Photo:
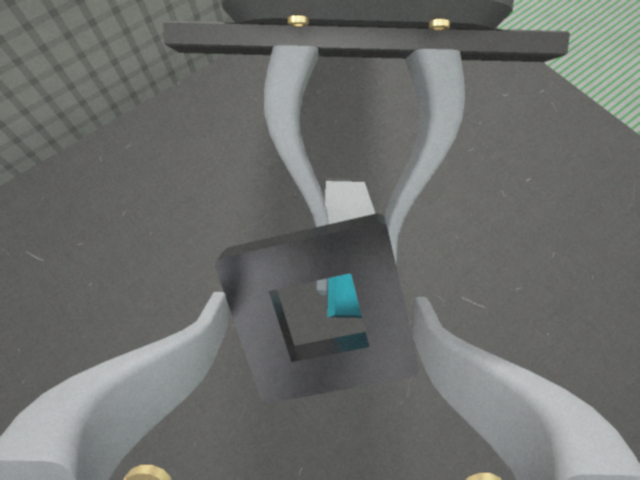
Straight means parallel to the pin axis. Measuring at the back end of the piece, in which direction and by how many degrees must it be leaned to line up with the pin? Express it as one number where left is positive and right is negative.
-3°
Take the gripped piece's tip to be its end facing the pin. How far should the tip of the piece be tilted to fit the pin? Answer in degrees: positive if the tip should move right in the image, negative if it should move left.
-3°
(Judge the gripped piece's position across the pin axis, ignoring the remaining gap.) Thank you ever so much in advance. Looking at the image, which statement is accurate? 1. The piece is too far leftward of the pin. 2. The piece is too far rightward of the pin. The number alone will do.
1
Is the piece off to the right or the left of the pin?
It's off to the left.
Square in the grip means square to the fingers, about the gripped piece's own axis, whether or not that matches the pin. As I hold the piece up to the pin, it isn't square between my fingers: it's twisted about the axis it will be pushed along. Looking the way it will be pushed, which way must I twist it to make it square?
Clockwise
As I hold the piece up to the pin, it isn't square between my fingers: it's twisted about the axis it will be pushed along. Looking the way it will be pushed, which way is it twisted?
Counterclockwise
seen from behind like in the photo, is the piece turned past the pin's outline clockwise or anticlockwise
anticlockwise
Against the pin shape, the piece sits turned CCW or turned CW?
CCW
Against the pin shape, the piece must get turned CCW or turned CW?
CW
